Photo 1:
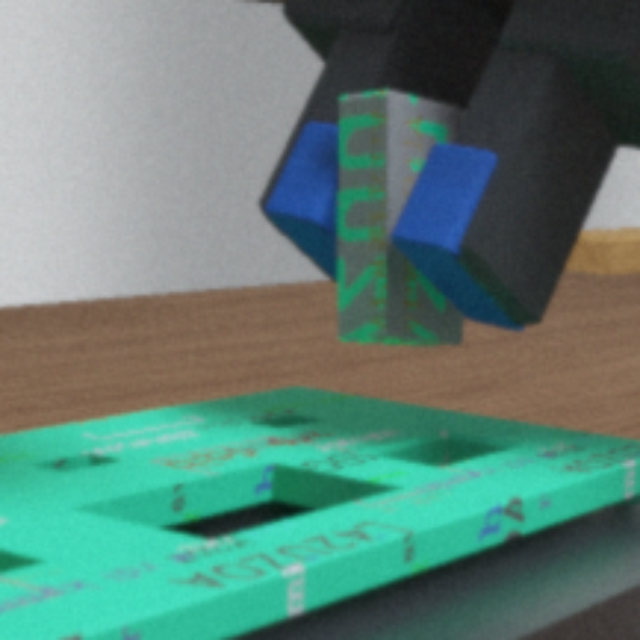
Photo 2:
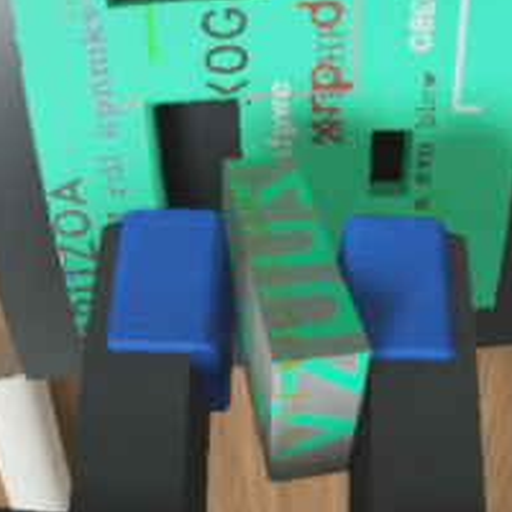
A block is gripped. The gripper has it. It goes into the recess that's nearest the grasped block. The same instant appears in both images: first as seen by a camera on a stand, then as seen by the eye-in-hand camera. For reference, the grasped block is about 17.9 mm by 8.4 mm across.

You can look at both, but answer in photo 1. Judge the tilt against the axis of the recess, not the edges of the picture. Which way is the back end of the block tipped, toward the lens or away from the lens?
Away from the lens

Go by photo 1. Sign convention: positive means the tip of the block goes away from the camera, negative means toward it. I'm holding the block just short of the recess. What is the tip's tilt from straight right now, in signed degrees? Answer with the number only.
-10

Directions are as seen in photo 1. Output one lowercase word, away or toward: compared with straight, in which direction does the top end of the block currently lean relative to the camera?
away

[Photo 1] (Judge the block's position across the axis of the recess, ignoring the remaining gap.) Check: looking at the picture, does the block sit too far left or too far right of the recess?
Too far left

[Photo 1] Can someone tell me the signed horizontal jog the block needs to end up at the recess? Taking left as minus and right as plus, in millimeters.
+6 mm

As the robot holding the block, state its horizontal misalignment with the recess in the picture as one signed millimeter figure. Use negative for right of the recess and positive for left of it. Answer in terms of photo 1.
+6 mm

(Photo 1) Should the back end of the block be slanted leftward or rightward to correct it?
It should be slanted rightward.

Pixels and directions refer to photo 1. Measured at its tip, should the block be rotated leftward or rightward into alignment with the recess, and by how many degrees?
Leftward, 2°

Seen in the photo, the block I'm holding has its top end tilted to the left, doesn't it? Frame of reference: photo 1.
Yes

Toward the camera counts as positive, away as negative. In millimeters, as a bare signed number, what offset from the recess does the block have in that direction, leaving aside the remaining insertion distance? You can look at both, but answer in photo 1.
-4
